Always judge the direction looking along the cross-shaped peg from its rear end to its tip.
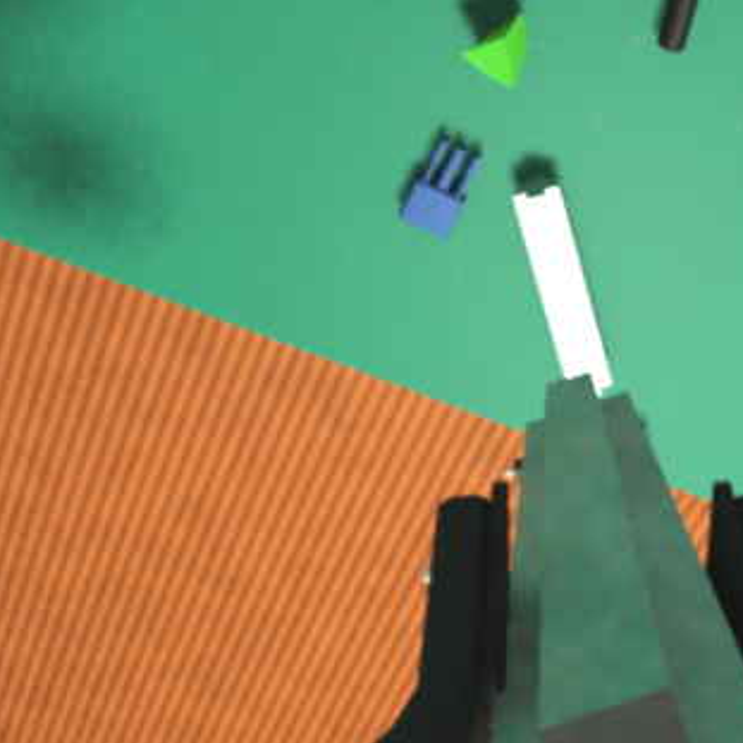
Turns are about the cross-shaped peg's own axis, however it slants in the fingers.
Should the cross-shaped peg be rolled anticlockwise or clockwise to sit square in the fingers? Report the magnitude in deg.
17° clockwise
